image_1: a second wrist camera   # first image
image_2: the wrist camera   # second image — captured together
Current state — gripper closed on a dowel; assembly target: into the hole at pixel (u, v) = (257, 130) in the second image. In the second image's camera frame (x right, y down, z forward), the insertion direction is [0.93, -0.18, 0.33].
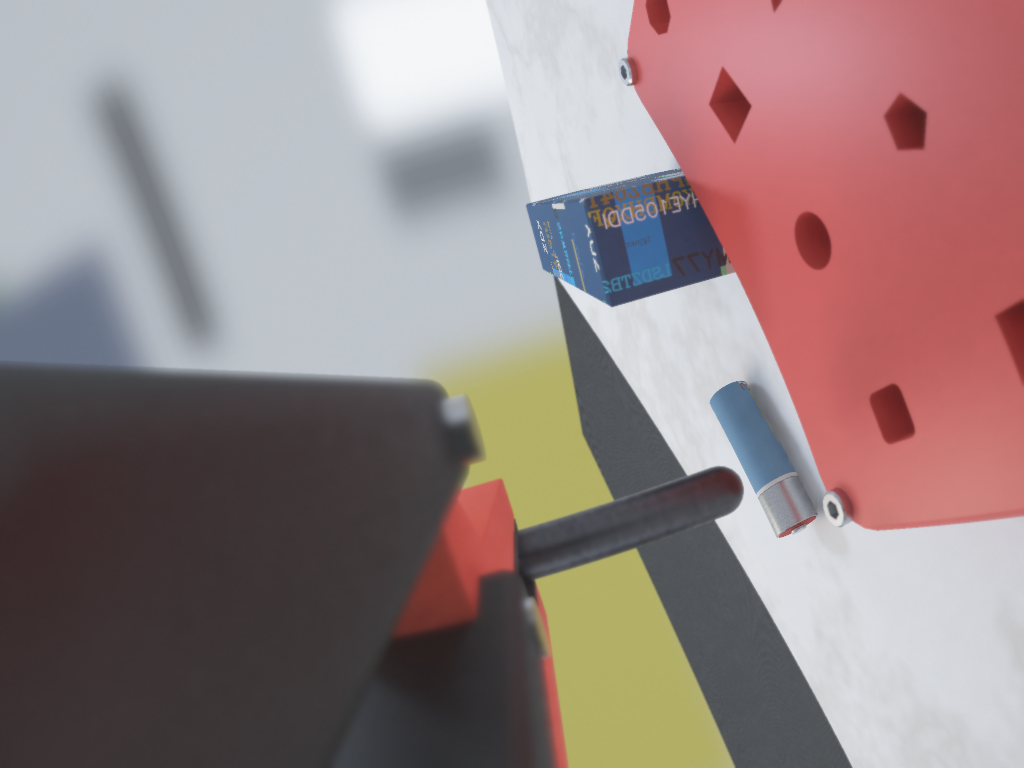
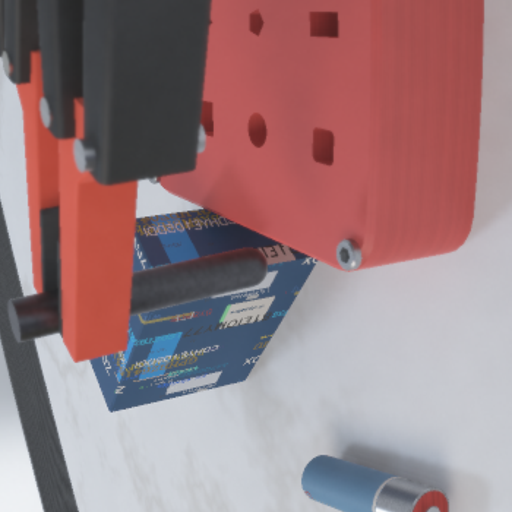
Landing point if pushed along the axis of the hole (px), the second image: (322, 253)
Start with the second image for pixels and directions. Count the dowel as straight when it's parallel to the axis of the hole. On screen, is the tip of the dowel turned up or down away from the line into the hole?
up
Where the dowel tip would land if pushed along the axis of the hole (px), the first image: (814, 451)
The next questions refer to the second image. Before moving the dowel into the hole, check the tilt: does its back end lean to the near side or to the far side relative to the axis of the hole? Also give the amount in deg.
Far side, 2°
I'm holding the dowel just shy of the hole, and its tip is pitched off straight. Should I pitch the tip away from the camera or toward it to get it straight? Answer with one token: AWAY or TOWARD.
AWAY
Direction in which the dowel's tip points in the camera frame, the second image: [0.93, -0.22, 0.29]
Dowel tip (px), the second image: (264, 263)
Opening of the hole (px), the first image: (812, 240)
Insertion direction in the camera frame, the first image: [0.96, -0.29, 0.05]
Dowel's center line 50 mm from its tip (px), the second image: (39, 315)
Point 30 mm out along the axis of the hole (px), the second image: (145, 140)
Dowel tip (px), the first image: (741, 482)
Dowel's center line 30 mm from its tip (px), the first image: (567, 542)
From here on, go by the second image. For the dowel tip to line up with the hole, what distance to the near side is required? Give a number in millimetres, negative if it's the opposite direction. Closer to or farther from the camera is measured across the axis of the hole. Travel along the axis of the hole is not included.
-20.8
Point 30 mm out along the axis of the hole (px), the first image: (626, 291)
